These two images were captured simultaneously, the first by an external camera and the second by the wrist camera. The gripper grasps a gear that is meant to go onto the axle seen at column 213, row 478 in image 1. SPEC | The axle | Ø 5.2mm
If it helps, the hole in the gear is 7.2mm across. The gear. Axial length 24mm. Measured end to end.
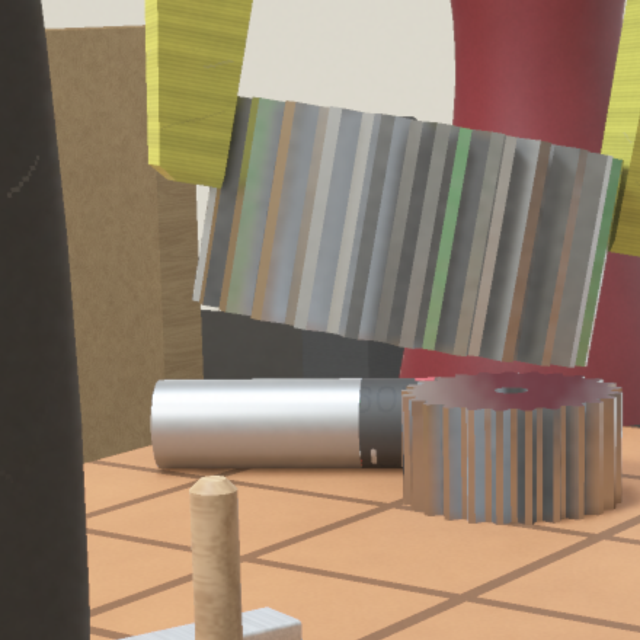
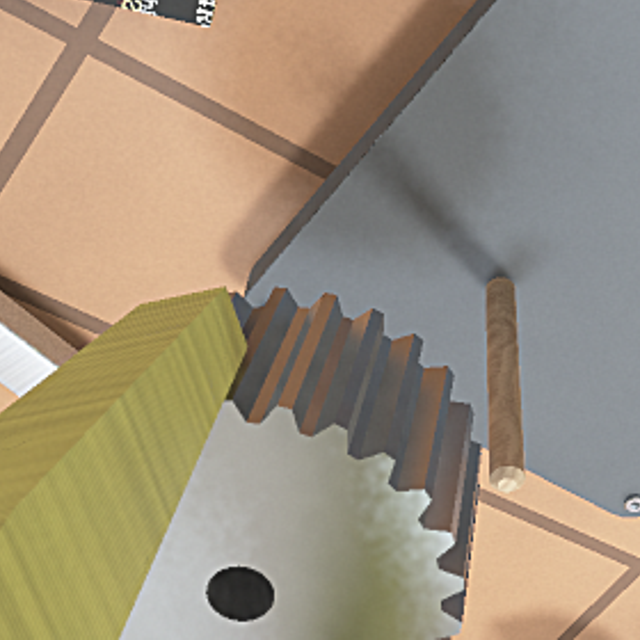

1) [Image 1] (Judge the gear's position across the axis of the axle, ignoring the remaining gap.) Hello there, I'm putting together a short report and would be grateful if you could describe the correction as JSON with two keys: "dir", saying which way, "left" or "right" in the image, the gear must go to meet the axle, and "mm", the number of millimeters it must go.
{"dir": "left", "mm": 20}
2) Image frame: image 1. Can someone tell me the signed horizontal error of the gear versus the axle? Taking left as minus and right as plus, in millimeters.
+20 mm
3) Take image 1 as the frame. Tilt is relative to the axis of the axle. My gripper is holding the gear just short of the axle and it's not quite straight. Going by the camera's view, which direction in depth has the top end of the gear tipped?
Away from the camera
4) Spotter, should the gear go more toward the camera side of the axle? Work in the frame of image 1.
Yes
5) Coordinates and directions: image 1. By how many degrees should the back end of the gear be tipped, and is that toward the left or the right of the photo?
10.9°, toward the left.
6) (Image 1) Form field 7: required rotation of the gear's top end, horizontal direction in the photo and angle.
Left, 10.9°
